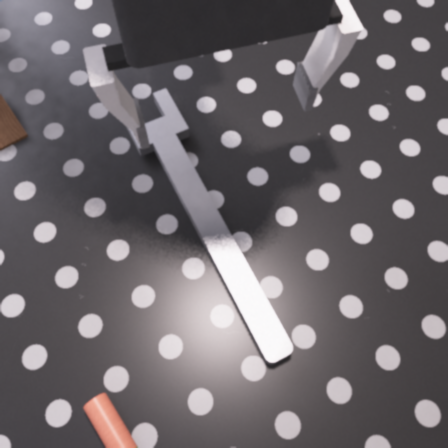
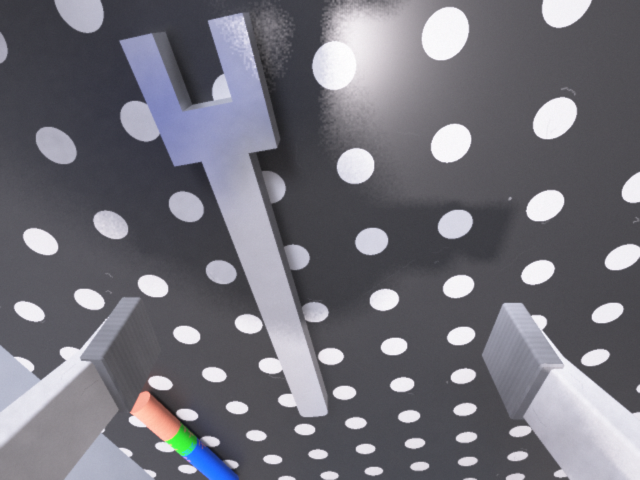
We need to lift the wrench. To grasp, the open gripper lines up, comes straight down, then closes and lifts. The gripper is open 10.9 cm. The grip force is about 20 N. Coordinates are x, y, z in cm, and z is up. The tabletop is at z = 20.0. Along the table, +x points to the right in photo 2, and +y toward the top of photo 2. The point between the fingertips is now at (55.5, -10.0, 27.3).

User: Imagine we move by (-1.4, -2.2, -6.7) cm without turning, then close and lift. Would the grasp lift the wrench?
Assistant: Yes
